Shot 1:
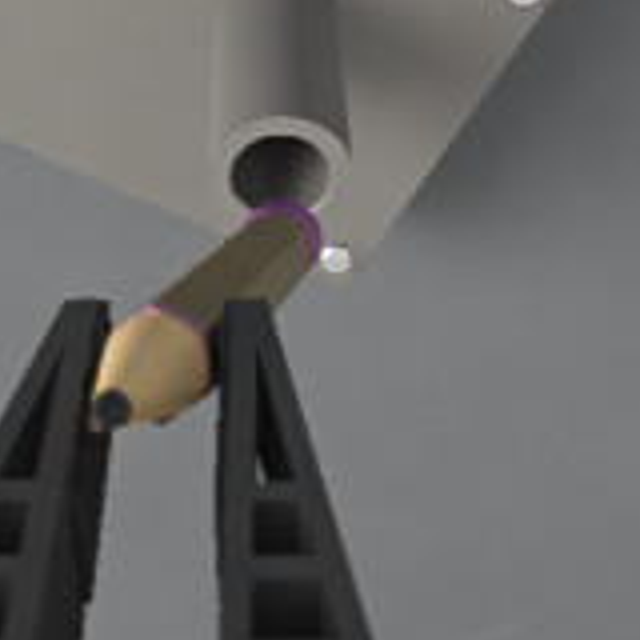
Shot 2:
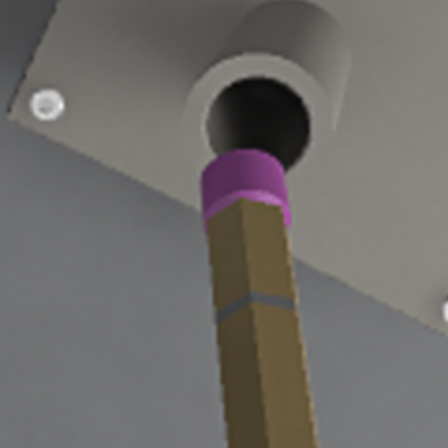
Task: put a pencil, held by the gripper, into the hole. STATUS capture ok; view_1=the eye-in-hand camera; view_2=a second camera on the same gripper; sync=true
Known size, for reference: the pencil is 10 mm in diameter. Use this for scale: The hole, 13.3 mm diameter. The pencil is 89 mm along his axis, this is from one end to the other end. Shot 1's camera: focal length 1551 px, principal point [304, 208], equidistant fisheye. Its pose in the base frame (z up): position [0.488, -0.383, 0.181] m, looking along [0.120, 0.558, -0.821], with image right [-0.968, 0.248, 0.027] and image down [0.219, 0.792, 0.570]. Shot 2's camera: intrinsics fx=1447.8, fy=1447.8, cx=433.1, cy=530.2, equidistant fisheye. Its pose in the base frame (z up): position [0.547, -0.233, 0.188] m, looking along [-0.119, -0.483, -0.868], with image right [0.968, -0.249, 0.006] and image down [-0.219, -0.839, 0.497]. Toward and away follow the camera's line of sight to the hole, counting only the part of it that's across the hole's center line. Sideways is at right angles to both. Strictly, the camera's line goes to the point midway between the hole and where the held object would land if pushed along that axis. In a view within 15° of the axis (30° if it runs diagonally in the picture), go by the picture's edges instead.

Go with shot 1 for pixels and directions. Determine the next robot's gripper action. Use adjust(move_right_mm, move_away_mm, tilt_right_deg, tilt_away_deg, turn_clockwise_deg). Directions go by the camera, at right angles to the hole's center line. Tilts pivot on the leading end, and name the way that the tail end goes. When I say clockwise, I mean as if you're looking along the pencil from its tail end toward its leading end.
adjust(-0.2, 1.7, 9, 28, 0)

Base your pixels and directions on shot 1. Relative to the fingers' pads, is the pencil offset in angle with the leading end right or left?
right
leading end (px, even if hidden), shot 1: [284, 238]
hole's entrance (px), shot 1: [281, 178]
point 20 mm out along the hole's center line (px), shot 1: [283, 268]
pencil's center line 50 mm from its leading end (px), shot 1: [206, 315]
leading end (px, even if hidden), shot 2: [241, 175]
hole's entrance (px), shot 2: [257, 128]
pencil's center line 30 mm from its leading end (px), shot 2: [264, 371]
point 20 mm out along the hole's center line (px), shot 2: [238, 170]
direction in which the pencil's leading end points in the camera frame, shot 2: [-0.16, -0.83, 0.53]
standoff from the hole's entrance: 16.1 mm
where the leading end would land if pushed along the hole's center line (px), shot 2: [256, 141]
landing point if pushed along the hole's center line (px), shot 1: [282, 167]
